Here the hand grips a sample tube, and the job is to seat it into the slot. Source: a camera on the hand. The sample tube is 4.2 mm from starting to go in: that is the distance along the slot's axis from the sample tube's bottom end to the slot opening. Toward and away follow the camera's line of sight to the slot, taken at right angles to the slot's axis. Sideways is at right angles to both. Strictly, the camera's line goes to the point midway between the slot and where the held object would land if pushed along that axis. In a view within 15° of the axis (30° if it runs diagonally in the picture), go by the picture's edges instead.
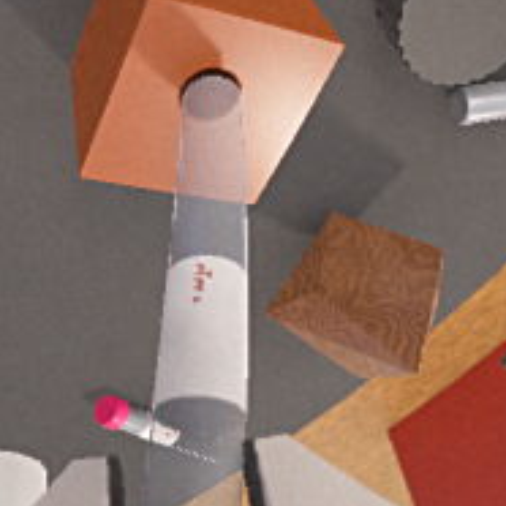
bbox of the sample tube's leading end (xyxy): [186, 76, 240, 119]
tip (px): (213, 98)
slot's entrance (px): (210, 94)
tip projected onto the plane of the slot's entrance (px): (209, 86)
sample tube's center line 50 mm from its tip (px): (206, 301)

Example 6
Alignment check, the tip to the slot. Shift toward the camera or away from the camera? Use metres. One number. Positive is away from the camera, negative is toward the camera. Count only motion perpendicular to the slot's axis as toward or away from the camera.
0.002
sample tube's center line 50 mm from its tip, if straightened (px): (283, 294)
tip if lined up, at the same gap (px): (214, 106)

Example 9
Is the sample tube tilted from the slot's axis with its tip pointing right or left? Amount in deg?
right, 13 degrees

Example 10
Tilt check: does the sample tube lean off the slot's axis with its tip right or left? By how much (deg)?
right, 13 degrees
